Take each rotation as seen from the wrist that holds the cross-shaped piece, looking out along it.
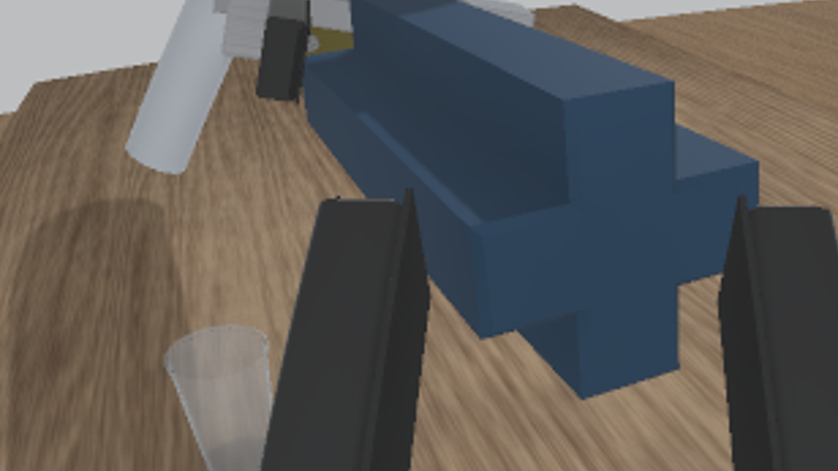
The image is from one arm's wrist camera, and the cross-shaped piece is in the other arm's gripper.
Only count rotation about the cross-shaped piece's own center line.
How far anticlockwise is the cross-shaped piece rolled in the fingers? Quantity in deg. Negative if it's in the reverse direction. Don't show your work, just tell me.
-15.9
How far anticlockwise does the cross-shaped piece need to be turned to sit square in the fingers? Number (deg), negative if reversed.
+15.9
